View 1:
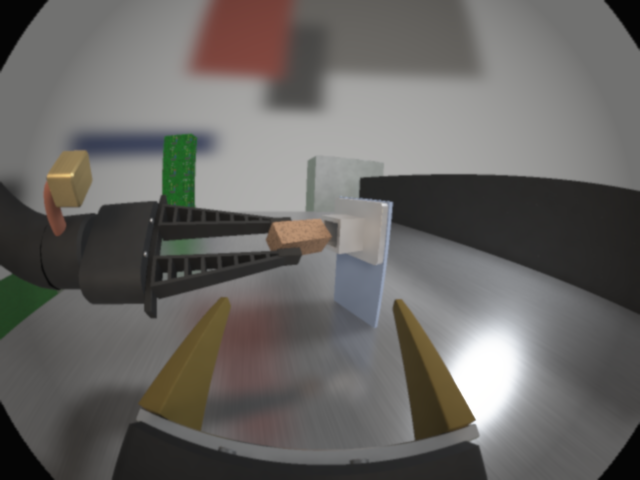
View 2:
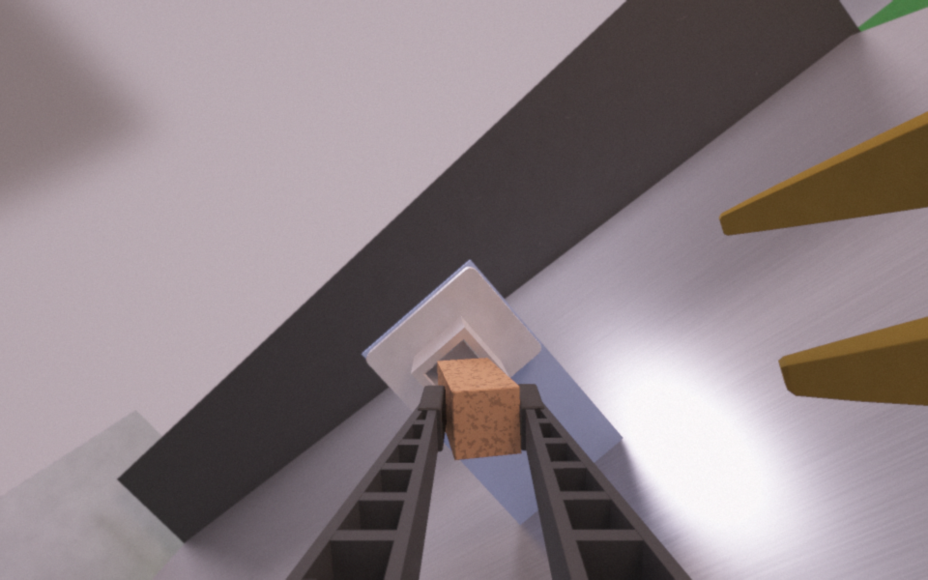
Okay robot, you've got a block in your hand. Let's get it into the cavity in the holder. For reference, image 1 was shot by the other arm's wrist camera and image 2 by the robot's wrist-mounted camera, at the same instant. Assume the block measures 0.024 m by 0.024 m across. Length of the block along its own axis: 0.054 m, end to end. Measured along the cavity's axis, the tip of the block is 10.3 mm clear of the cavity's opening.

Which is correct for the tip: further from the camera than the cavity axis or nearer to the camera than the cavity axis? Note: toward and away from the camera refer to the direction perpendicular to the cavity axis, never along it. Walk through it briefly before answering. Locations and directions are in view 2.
View 2: tip at (463, 384), cavity at (460, 376)
View 1: tip at (321, 235), cavity at (329, 233)
Let g be the gap along the axis, d the offset away from view 2's camera, and s the offset to the right in view 2
s ≈ 0.5 mm
In view 2 it looks 4.0 mm out along the axis: 0.3 g + 0.95 d = 4.0
In view 1 it looks 8.8 mm out along the axis: 0.83 g + 0.39 d - 0.4 s = 8.8
Solving: g = 10.4 mm, d = 0.9 mm
=> further
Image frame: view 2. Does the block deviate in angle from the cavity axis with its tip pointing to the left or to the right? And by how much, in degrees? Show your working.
Tip at (463, 384)
50 mm back along its center line: (485, 419)
If it were straight, that would be at (471, 430)
The difference has a component of 14.8 px to the right
At about 2.8 px/mm, that's 14.8 / 2.8 = 5.3 mm
Its rear end leans asin(5.3 / 50) = 6° that way, so its tip points to the left
=> 6 degrees left
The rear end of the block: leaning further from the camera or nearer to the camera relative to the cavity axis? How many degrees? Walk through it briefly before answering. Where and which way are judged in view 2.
Tip at (463, 384)
50 mm back along its center line: (485, 419)
If it were straight, that would be at (471, 430)
The difference has a component of 7.6 px nearer to the camera
At about 2.69 px/mm, that's 7.6 / 2.69 = 2.8 mm
Its rear end leans asin(2.8 / 50) = 3° that way, so its tip points further from the camera
=> 3 degrees nearer
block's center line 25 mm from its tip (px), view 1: (300, 238)
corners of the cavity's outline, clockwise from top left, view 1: (323, 220), (337, 223), (336, 248), (322, 242)
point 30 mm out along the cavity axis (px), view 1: (304, 235)
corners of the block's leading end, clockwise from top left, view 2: (437, 361), (486, 358), (488, 406), (440, 411)
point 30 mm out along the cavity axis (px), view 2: (464, 397)
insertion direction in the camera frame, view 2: [-0.05, -0.10, 0.99]
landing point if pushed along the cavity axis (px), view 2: (462, 377)
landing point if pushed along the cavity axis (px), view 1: (329, 234)
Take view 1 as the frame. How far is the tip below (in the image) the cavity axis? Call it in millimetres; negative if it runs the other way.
1.0
